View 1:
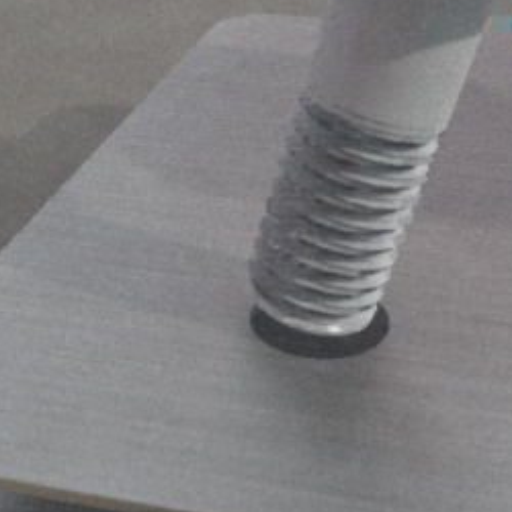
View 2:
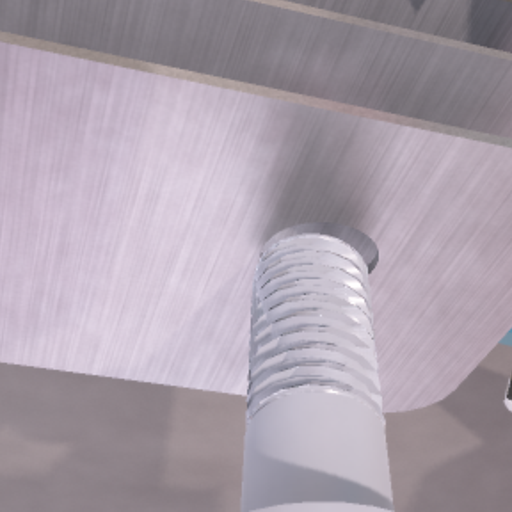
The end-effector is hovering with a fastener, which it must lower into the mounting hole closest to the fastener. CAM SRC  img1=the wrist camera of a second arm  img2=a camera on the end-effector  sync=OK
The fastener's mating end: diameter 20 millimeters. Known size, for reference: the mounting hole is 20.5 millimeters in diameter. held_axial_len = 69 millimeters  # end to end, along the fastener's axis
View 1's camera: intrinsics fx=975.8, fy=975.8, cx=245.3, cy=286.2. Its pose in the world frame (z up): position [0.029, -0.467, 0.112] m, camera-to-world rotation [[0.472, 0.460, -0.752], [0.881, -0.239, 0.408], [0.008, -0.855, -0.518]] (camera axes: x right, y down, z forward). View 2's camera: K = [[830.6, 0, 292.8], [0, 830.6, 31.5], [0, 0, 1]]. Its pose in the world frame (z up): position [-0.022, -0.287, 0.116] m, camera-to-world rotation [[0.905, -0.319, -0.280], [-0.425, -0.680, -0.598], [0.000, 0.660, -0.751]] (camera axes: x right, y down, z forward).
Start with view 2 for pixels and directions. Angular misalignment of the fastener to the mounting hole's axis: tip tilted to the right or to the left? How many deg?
0°
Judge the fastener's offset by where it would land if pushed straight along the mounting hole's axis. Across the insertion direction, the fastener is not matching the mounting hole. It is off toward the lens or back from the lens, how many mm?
Back from the lens, 1.6 mm.
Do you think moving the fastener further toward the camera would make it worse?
No
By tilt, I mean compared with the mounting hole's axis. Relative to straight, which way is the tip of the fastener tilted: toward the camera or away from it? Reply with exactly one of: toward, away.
away
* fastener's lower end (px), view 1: [307, 299]
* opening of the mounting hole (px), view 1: [319, 318]
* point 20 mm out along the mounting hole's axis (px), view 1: [326, 194]
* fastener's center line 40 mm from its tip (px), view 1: [398, 35]
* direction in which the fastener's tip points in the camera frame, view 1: [-0.25, 0.83, 0.49]
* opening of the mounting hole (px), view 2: [319, 257]
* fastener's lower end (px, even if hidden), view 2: [310, 275]
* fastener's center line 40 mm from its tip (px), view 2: [316, 497]
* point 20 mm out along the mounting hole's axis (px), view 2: [322, 369]
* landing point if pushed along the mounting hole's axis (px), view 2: [310, 263]
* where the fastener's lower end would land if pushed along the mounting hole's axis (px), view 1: [307, 312]
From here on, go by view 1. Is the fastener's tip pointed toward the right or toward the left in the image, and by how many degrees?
Toward the left, 14°
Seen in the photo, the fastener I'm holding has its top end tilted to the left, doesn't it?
No
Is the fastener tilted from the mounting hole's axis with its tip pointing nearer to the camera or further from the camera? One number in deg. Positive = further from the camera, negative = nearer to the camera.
-2
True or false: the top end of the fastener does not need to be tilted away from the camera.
True
